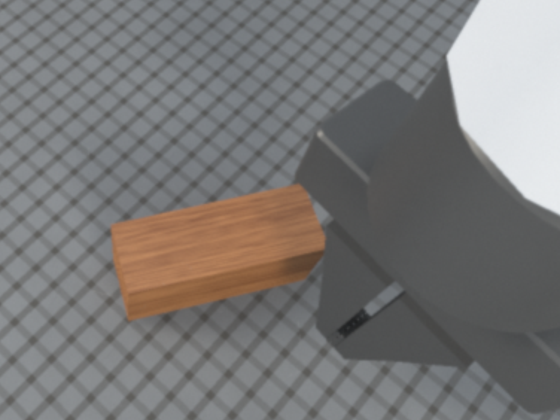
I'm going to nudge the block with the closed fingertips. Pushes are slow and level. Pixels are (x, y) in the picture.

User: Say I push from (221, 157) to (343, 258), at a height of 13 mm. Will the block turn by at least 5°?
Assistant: Yes.
